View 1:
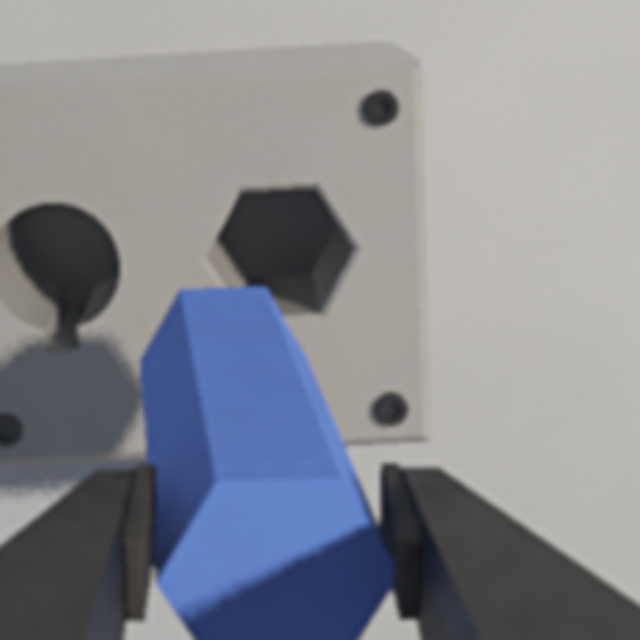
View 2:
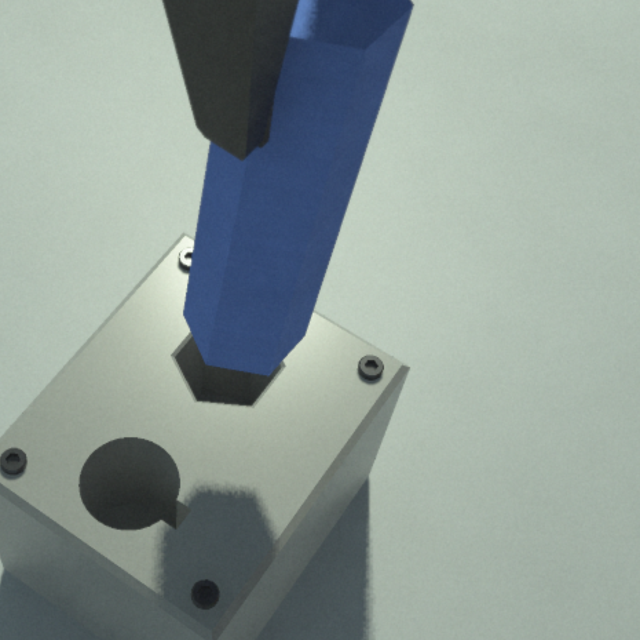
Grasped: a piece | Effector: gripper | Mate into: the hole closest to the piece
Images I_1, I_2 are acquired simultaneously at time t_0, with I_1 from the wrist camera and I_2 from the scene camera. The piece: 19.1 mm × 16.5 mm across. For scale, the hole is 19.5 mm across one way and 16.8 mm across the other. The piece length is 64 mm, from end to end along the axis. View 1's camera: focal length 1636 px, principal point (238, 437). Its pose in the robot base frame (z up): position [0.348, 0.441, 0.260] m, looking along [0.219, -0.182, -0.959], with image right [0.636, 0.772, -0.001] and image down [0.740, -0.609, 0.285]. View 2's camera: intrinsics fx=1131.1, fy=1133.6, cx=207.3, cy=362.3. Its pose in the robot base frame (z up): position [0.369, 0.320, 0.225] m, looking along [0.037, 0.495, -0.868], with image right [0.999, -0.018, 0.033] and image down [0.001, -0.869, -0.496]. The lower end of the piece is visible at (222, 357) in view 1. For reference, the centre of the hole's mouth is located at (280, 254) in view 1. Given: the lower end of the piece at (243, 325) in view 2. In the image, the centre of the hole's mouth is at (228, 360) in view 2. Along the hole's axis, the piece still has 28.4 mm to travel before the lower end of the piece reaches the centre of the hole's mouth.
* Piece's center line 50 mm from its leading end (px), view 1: (262, 514)
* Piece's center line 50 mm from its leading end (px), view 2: (302, 85)
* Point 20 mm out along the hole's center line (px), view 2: (234, 300)
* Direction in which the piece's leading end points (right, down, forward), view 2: [-0.11, 0.53, 0.84]
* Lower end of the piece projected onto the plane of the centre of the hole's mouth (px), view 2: (234, 410)
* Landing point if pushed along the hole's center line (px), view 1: (225, 306)
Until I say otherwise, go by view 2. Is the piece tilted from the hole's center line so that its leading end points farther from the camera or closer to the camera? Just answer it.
Closer
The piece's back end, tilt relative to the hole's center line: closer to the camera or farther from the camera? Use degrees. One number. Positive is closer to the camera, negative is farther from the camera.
-3
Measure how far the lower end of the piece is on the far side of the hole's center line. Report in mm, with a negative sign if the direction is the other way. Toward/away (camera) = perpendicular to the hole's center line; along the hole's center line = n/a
-10
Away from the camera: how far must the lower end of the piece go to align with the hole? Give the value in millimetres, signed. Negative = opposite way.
10
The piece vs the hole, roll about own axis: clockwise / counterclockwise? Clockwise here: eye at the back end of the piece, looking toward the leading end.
Clockwise
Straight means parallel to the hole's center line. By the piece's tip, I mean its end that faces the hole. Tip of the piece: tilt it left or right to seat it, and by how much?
Right by 4°
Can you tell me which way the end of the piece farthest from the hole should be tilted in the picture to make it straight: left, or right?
Left
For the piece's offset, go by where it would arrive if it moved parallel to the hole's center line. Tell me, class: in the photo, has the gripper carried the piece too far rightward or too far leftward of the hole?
It has carried it too far rightward.
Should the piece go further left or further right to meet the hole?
left
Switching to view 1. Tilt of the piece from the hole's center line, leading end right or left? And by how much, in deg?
Left, 4 degrees
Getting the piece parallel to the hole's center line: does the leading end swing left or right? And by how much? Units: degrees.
Right, 4 degrees
